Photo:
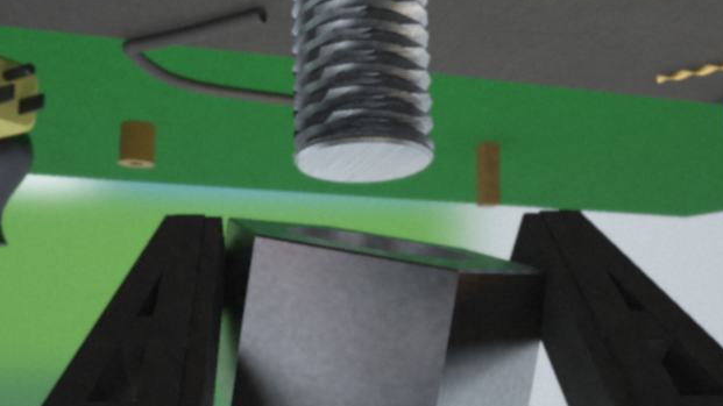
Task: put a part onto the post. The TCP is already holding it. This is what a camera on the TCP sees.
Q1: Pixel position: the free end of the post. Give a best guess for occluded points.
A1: (362, 164)
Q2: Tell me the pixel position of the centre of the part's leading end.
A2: (378, 242)
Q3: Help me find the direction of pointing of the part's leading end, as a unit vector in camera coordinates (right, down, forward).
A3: [0.15, -0.99, -0.06]
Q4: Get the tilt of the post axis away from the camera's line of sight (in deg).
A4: 72.7
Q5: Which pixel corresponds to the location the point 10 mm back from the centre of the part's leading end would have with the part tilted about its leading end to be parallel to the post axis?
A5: (380, 331)
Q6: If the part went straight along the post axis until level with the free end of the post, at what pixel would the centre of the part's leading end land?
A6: (375, 128)
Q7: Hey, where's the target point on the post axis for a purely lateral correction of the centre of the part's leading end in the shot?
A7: (364, 261)
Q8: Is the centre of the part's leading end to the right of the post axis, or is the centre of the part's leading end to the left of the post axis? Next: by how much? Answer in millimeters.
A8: 1.7 mm right
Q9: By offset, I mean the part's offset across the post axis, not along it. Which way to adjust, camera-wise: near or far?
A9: Far.
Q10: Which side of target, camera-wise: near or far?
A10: Near.
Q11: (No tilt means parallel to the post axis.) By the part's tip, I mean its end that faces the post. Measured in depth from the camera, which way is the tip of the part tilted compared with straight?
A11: Toward the camera
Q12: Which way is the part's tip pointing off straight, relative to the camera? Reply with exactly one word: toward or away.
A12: toward
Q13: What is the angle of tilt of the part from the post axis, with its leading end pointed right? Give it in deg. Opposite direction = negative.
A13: 10.3
